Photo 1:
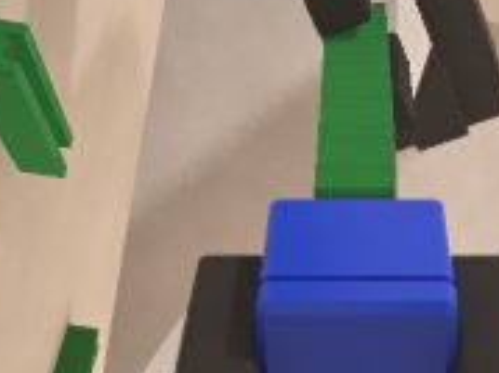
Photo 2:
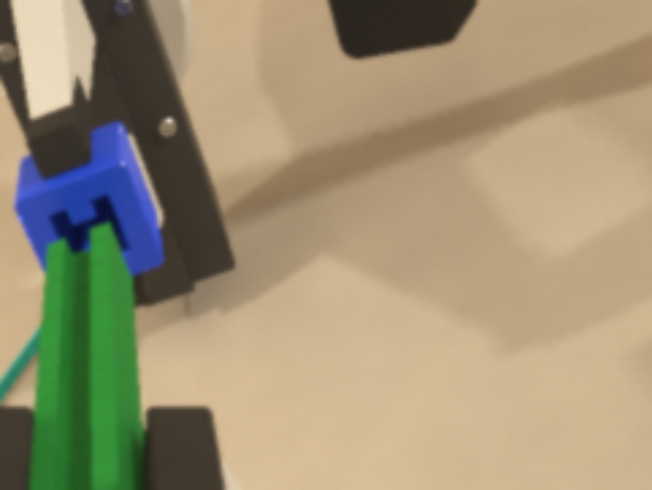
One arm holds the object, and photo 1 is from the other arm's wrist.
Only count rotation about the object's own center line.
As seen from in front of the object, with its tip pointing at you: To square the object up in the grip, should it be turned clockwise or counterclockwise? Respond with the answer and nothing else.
Counterclockwise
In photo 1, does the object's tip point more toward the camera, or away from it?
Toward
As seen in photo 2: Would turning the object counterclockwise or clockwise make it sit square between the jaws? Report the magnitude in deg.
Clockwise, 22 degrees
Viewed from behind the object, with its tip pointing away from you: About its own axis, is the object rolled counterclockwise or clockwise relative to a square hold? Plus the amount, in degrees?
Counterclockwise, 22 degrees
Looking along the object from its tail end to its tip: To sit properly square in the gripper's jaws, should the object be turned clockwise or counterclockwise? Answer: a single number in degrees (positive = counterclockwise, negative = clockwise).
-22
